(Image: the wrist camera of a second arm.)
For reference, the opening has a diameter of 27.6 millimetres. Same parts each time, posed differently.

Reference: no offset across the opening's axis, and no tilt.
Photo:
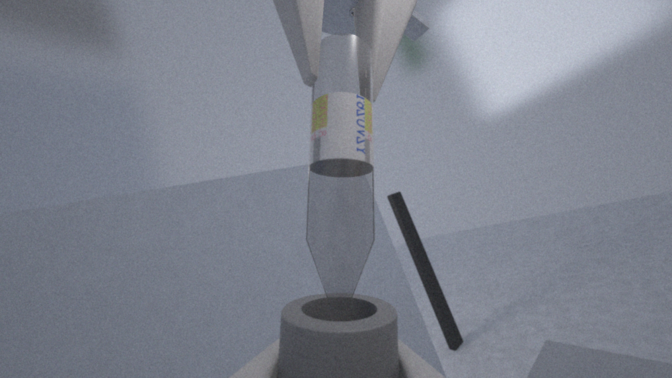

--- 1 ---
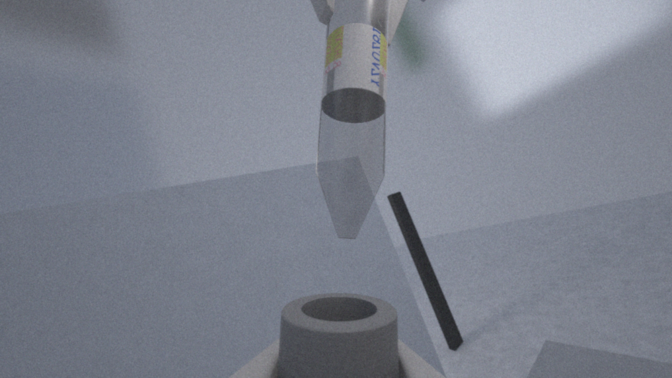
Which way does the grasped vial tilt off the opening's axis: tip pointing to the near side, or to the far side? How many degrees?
far side, 2°
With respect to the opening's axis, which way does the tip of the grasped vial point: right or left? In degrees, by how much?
left, 2°
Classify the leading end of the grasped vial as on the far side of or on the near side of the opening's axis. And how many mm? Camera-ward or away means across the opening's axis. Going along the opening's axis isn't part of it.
near side, 3.6 mm
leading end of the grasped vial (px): (346, 238)

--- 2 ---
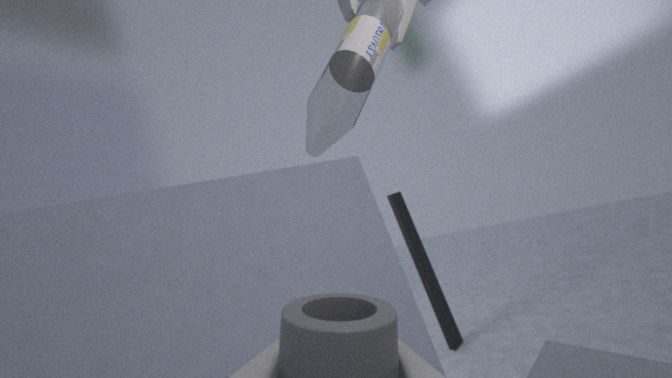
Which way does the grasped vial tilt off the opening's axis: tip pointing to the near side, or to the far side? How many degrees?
near side, 5°
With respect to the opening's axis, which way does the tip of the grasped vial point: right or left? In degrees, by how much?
left, 22°
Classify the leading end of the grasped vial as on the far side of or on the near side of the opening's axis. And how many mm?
far side, 14.0 mm
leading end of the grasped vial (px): (312, 153)

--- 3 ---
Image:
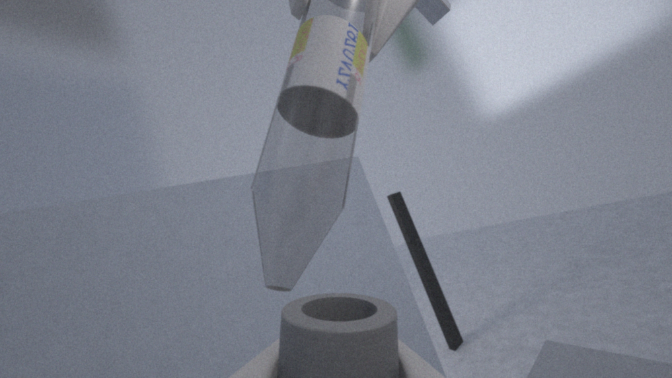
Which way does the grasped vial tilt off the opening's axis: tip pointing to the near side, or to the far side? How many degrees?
near side, 5°
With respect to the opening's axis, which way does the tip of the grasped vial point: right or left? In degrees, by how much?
left, 9°
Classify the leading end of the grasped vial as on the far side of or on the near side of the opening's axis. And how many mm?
near side, 24.9 mm
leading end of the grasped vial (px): (278, 288)

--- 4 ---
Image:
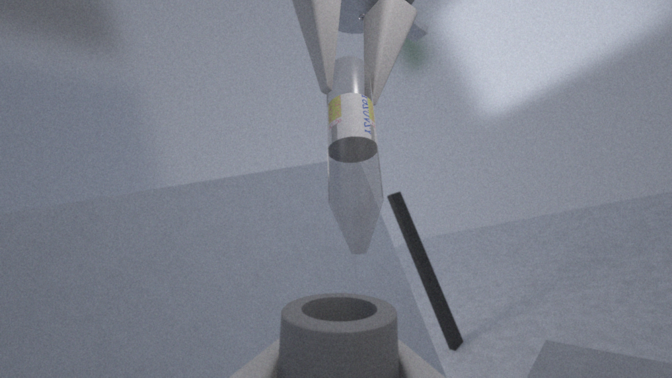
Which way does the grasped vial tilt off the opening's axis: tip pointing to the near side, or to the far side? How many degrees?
near side, 9°
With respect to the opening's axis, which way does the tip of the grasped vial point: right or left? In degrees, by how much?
right, 3°
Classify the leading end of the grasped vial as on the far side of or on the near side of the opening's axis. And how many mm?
far side, 14.7 mm
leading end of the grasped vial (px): (359, 253)

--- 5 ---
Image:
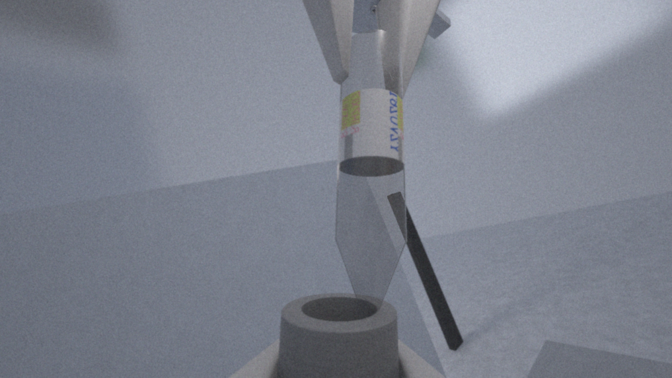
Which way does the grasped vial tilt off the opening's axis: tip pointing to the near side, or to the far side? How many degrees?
near side, 1°
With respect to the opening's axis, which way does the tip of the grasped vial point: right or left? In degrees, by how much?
left, 1°
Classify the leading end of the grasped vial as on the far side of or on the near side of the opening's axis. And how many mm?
near side, 2.3 mm
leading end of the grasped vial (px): (369, 309)

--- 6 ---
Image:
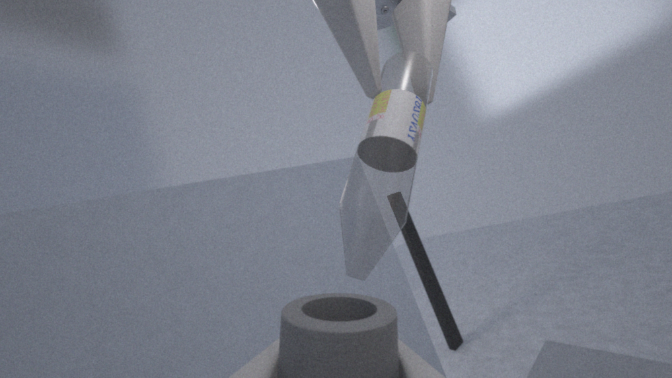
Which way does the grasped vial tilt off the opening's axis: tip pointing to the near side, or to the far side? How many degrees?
near side, 13°
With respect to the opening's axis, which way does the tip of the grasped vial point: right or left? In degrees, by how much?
left, 15°
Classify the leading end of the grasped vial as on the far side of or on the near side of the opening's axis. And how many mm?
near side, 5.5 mm
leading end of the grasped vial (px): (355, 277)

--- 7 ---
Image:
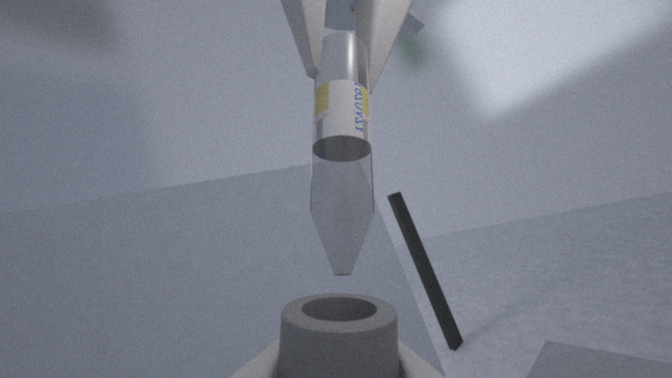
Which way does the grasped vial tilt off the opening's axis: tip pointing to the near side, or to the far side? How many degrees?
near side, 4°
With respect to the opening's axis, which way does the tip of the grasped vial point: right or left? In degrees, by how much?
right, 1°
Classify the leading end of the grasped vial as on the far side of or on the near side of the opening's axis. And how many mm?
far side, 2.2 mm
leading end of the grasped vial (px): (342, 274)
